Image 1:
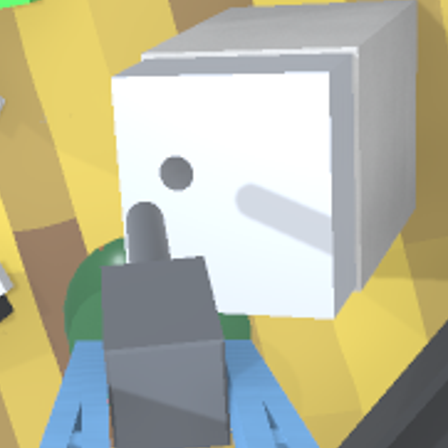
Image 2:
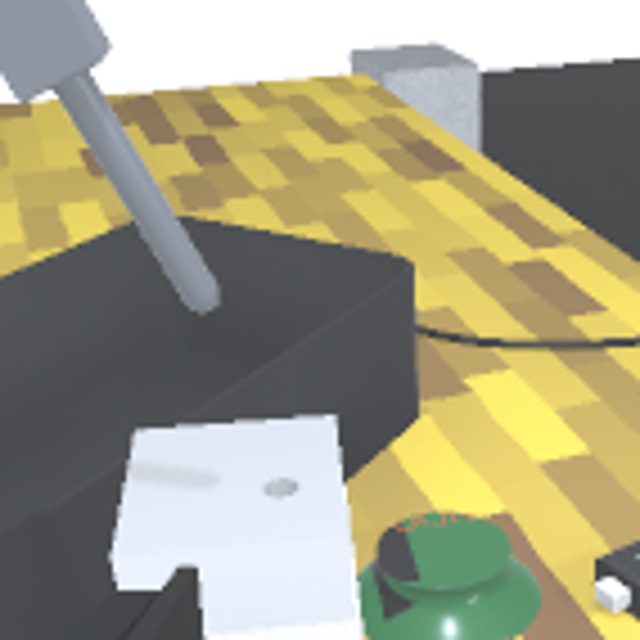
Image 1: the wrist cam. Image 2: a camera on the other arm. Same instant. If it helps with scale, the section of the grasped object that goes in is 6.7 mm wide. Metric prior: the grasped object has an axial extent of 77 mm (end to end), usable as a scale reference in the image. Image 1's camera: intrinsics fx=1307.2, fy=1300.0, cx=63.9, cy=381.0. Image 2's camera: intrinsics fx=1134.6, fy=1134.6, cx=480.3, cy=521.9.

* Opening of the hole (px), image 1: (176, 173)
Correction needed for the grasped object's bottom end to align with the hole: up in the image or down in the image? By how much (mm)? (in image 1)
Down, 5 mm
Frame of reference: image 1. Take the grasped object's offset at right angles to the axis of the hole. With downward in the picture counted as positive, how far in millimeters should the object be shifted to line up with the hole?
+5 mm
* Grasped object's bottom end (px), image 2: (210, 309)
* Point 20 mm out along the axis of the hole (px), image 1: (142, 200)
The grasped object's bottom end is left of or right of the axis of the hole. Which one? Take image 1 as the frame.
Right
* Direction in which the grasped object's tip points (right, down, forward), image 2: [0.39, 0.75, 0.53]
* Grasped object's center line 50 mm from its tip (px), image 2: (50, 45)
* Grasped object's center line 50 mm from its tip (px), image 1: (158, 320)
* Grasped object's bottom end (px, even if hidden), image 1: (144, 214)
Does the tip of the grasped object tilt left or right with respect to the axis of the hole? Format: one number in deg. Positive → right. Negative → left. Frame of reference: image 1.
-23
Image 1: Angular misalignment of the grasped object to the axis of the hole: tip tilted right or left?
Left
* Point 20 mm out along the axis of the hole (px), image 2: (271, 402)
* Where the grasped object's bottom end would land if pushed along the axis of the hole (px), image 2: (237, 500)
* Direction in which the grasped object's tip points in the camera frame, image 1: [0.02, -0.42, 0.91]
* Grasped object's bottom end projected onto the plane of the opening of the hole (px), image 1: (216, 156)
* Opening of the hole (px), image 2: (281, 487)
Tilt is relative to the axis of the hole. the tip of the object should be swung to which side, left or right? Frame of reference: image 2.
left
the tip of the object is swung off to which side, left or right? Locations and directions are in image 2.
right
